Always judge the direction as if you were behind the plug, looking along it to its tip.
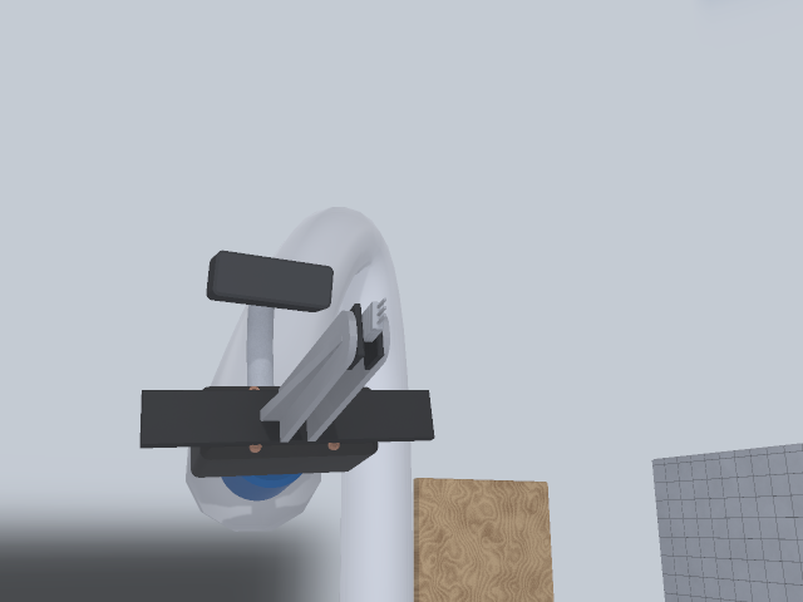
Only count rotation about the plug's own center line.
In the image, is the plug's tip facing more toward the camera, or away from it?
toward
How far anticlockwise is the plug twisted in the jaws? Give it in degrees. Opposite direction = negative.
5
